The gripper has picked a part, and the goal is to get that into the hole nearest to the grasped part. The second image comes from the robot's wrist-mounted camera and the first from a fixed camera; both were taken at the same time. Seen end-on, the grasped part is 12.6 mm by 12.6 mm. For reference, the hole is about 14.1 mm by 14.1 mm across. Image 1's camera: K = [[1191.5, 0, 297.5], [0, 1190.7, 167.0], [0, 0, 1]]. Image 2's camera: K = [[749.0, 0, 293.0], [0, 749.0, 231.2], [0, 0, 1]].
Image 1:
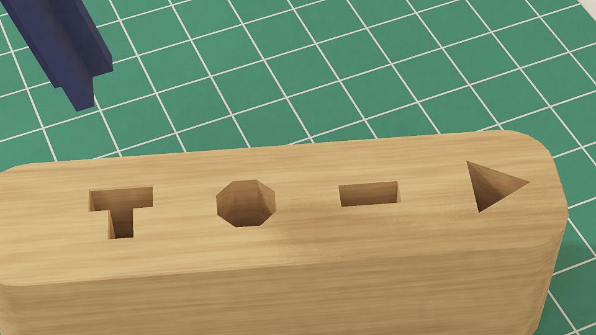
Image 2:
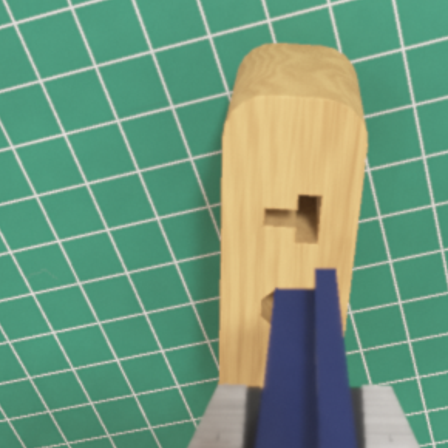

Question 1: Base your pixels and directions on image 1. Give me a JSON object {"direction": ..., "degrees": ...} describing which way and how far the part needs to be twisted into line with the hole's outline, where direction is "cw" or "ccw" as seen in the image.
{"direction": "cw", "degrees": 4}

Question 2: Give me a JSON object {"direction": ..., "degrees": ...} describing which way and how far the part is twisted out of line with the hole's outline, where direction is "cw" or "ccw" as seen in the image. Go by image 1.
{"direction": "ccw", "degrees": 4}

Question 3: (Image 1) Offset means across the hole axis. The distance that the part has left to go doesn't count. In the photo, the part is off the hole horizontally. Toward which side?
The left side

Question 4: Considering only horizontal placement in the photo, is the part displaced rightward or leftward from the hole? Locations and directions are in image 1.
It's displaced leftward.

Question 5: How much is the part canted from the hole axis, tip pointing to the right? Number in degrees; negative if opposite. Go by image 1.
14

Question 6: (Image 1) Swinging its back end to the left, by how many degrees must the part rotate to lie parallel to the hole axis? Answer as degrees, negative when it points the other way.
-14

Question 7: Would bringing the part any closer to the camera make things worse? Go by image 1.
No

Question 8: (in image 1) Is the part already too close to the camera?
No
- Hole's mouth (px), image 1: (121, 212)
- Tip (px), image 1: (84, 87)
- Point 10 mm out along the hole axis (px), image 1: (115, 183)
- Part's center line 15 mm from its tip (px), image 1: (54, 36)
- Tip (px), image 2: (305, 296)
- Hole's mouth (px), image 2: (291, 219)
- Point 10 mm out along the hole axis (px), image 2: (291, 239)
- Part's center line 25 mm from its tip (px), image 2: (304, 347)
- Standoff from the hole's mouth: 37 mm
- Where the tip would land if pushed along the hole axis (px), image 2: (305, 209)
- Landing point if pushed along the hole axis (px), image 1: (108, 202)
